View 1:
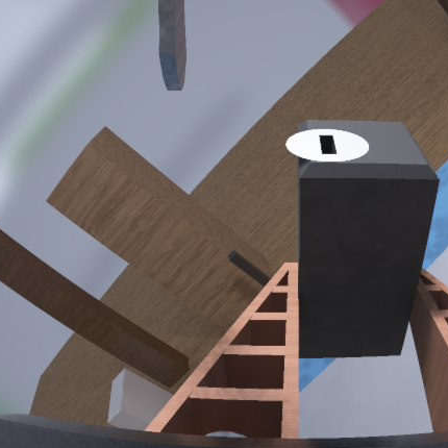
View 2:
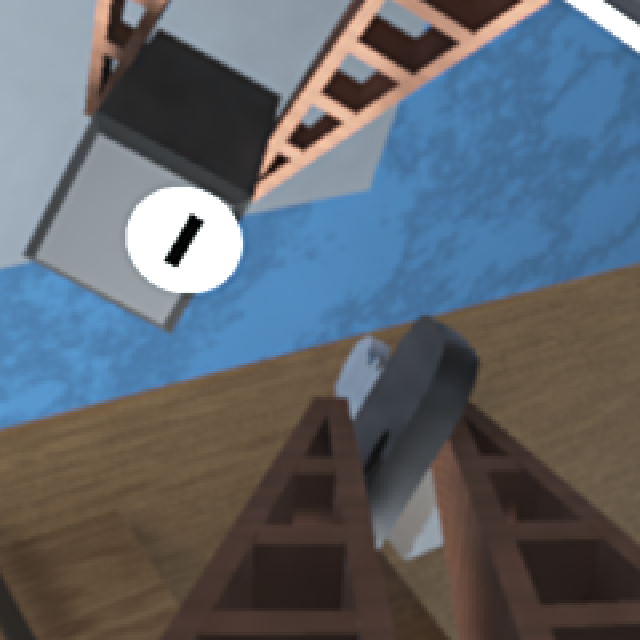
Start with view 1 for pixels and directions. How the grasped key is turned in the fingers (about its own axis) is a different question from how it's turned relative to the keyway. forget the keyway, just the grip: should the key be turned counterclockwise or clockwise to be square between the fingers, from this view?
counterclockwise

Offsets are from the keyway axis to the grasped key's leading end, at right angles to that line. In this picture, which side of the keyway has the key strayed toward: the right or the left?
It has strayed toward the left.

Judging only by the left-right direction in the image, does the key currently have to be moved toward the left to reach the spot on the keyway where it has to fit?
No

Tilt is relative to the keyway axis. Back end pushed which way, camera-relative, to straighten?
Away from the camera.

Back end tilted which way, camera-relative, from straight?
Toward the camera.

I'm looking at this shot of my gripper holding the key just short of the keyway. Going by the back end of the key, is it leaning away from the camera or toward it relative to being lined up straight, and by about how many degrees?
Toward the camera, 19°

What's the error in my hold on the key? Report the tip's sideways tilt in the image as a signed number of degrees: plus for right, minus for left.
-4°

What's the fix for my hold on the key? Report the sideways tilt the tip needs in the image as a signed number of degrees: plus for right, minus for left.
4°

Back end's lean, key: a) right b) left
a

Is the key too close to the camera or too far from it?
Too close

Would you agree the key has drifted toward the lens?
Yes
